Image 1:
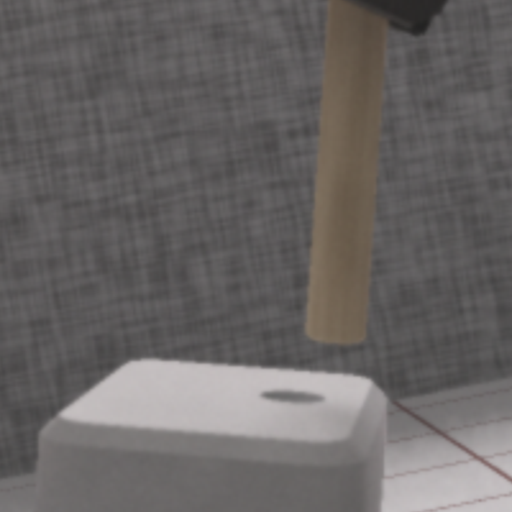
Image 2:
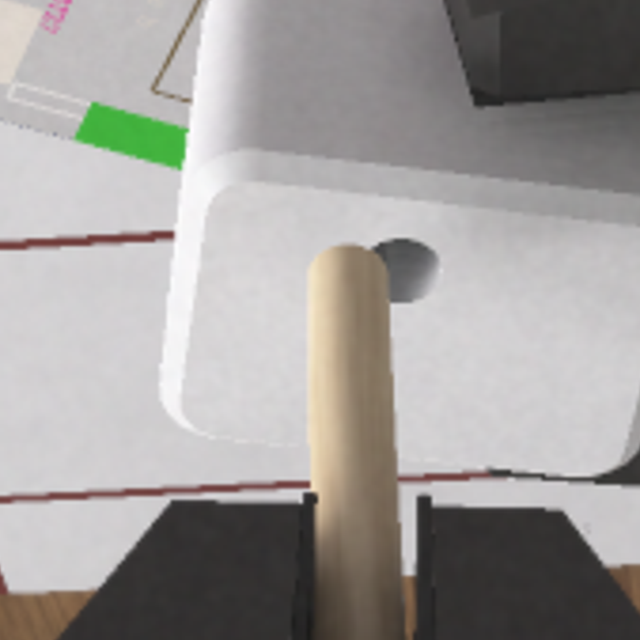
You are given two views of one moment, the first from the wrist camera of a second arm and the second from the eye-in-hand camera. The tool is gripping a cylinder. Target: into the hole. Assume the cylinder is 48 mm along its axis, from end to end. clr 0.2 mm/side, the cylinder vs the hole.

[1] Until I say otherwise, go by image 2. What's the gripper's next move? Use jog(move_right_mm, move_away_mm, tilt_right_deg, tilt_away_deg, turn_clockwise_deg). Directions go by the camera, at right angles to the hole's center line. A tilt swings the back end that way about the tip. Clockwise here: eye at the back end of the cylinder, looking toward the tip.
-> jog(3.3, 3.4, -2, 1, 0)
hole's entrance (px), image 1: (292,396)
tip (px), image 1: (335,338)
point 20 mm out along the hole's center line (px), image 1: (306,148)
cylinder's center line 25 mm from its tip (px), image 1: (356,34)
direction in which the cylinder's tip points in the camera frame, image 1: [-0.07, 1.00, 0.06]
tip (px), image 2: (347,272)
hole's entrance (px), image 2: (400,271)
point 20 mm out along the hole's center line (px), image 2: (402,491)
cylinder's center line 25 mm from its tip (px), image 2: (356,563)
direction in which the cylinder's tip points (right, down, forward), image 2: [-0.03, -0.52, 0.85]
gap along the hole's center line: 4 mm
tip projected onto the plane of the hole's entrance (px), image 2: (348,229)
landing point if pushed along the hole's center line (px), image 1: (332,391)

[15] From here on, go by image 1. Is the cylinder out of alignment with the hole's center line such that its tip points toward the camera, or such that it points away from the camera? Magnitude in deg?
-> away, 2 degrees

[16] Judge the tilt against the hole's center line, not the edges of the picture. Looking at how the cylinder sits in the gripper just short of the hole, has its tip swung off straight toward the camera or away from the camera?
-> Its tip has swung 2° away from the camera.

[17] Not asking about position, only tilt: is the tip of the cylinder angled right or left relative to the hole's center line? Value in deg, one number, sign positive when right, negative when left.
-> -1

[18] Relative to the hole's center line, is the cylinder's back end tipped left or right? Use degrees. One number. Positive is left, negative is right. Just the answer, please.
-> -1

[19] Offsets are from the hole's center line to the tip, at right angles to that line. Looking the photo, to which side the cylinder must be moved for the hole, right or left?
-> Left
